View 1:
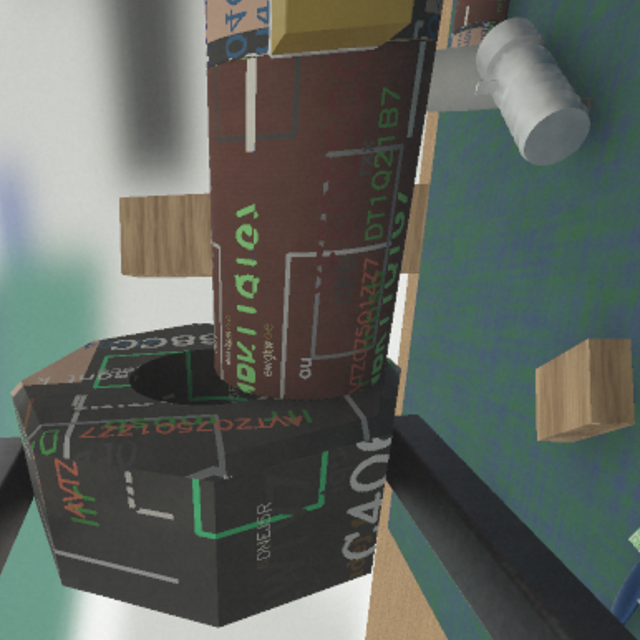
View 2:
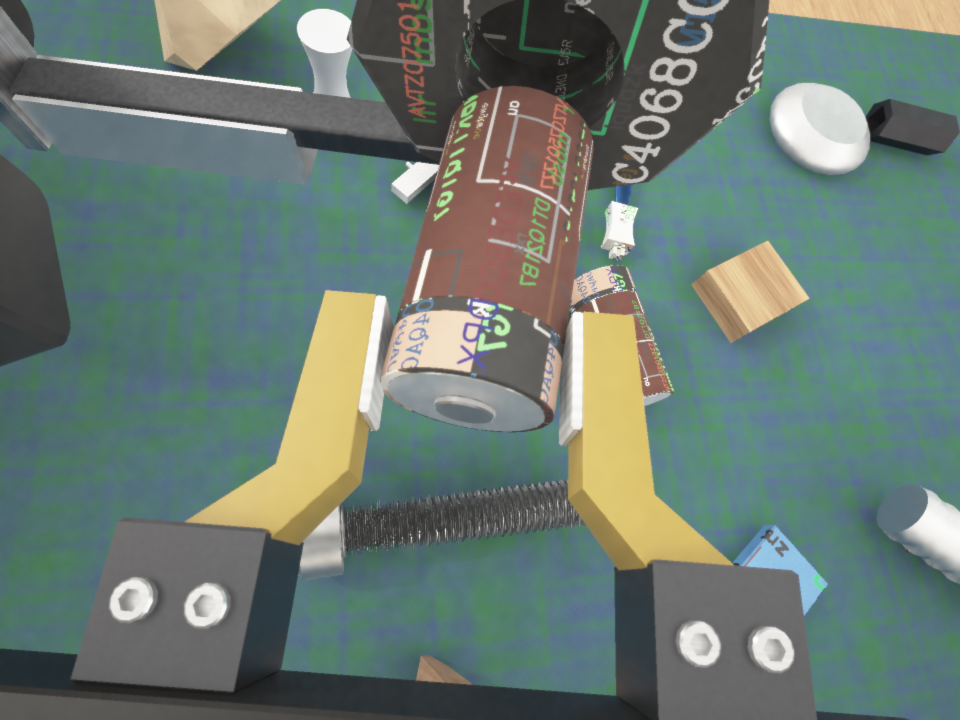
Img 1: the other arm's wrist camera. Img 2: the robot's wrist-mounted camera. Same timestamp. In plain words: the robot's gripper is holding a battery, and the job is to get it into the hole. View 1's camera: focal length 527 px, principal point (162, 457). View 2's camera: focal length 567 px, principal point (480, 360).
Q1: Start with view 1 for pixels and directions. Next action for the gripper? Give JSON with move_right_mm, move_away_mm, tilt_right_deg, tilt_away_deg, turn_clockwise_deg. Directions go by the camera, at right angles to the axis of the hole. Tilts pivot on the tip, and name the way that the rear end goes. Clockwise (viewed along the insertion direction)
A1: {"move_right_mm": -13.8, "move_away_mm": -0.5, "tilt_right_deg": 0, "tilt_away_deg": 4, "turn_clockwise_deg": 0}
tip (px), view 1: (296, 365)
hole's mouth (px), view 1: (209, 373)
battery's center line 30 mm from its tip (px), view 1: (310, 146)
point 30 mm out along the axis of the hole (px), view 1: (202, 163)
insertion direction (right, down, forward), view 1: [0.07, 0.88, 0.47]
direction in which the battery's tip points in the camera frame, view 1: [0.08, 0.84, 0.54]
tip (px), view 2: (520, 145)
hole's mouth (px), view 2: (538, 78)
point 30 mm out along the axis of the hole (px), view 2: (520, 237)
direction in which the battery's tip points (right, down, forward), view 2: [0.19, -0.91, 0.37]
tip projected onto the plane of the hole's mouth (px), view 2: (521, 141)
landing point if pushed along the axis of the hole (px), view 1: (296, 370)

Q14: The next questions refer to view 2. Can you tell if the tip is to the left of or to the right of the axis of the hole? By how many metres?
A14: left, 0.0017 m

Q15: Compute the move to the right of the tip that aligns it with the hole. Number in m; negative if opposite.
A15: 0.0017
